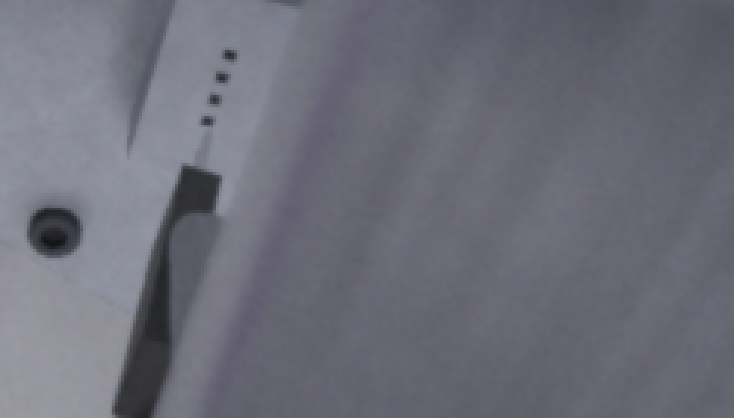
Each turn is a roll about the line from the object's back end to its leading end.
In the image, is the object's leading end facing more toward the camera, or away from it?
Away
